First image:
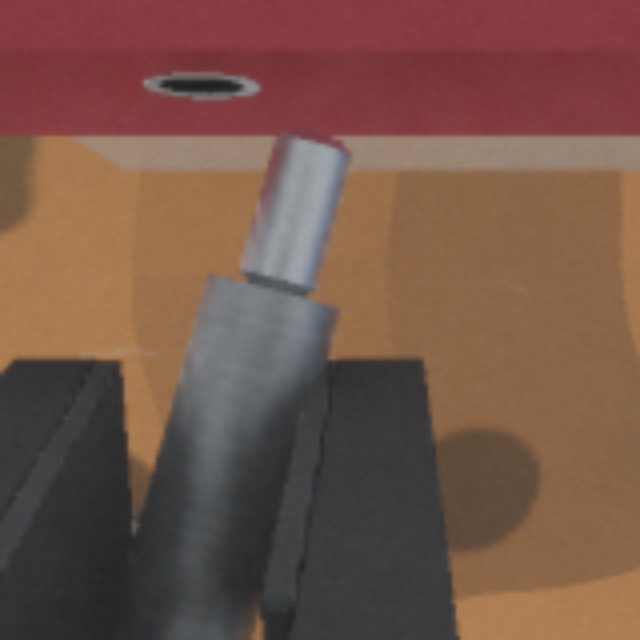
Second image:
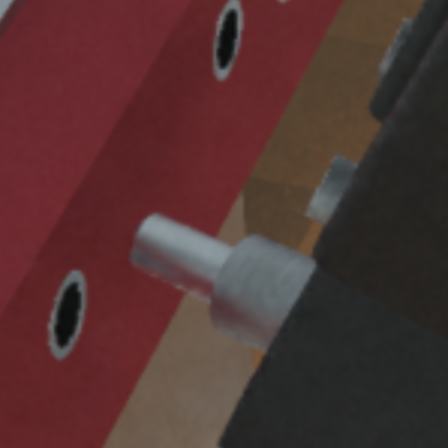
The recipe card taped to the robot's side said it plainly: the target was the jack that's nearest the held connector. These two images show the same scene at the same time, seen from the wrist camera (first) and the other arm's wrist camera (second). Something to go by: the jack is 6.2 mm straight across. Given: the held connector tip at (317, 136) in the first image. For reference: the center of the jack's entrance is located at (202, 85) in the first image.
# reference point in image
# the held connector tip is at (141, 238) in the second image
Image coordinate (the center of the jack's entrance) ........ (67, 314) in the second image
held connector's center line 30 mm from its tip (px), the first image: (199, 567)
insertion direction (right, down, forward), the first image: [0.00, -0.99, 0.11]
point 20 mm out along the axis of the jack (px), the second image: (273, 361)
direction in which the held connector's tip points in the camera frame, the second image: [-0.82, -0.43, 0.39]
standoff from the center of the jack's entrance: 4.2 mm
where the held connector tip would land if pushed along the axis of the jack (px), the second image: (100, 229)
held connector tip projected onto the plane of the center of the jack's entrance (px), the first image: (318, 76)
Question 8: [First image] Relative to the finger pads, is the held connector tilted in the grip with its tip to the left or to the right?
right
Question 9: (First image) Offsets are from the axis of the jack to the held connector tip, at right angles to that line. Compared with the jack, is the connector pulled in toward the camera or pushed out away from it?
Pulled in
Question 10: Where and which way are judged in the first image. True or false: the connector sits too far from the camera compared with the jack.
False
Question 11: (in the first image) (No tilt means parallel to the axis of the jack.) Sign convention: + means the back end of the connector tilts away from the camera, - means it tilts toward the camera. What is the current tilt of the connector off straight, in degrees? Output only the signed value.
+2.6
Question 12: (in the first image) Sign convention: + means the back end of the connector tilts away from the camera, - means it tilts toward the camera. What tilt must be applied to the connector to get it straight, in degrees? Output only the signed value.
-2.6
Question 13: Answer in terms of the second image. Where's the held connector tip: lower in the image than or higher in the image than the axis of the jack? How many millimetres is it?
higher, 8.3 mm
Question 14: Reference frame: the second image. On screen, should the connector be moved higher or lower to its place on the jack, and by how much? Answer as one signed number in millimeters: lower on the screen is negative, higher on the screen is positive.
-8.3 mm
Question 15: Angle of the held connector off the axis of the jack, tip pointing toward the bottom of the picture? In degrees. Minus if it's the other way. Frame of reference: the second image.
-11.0
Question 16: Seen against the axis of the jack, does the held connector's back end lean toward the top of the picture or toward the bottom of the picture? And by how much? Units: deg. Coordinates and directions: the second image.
down, 11.0 degrees
